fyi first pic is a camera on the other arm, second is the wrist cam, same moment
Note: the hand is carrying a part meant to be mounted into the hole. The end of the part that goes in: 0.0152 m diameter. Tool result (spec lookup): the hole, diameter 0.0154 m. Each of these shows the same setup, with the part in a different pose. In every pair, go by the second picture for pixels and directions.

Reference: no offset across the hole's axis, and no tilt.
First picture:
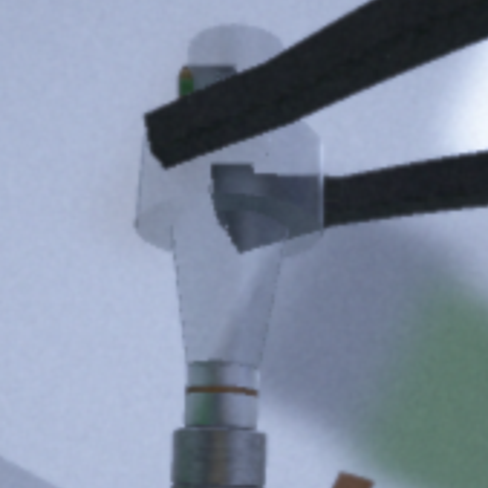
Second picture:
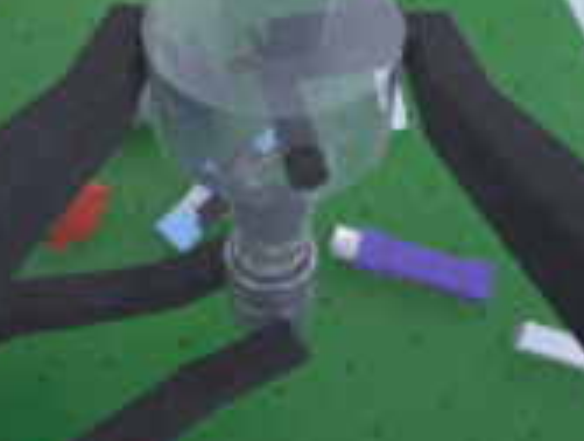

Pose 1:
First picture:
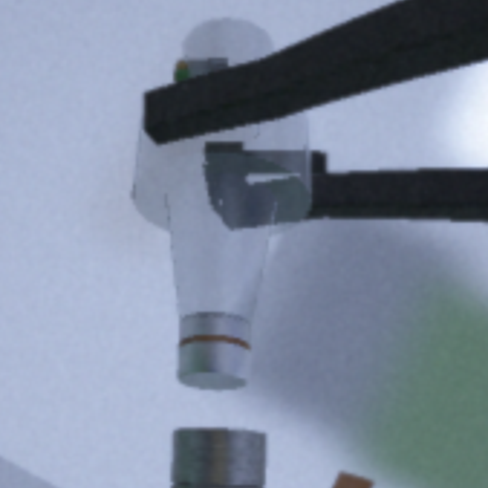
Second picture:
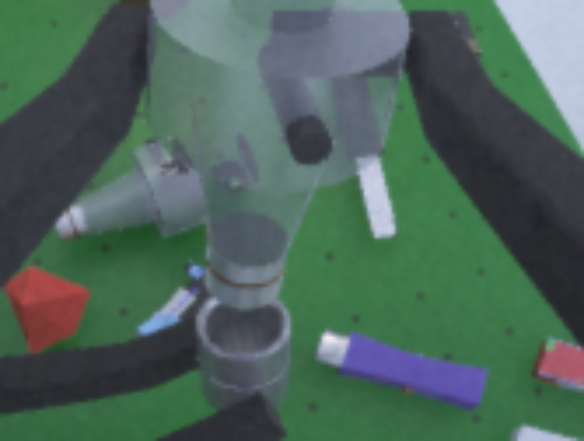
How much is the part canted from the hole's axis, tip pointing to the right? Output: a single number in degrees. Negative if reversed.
-6
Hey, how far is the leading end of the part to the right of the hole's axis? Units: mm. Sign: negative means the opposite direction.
0.0
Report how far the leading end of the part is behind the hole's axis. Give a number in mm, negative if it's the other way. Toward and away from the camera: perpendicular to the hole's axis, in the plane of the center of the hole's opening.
2.1
